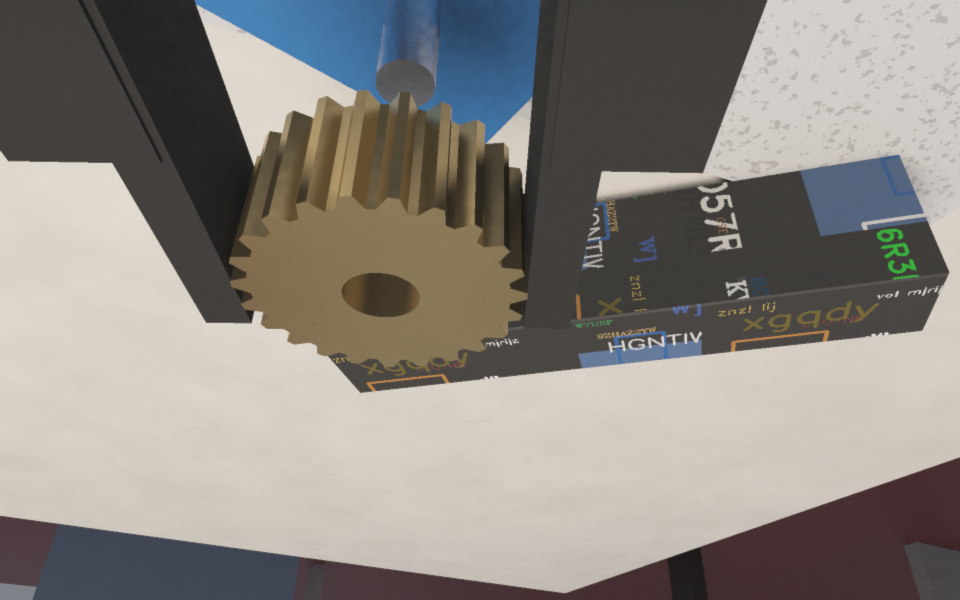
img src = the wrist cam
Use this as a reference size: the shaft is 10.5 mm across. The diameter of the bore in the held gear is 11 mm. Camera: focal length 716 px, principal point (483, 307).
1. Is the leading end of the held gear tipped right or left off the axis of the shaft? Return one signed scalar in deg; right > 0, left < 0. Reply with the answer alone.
0
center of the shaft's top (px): (405, 84)
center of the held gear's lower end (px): (392, 197)
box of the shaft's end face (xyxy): [375, 59, 435, 108]
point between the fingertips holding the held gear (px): (393, 277)
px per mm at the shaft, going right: 5.8
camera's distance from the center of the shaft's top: 13.2 cm
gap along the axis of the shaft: 26 mm
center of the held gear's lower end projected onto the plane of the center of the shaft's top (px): (405, 84)
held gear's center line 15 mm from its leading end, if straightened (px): (383, 275)
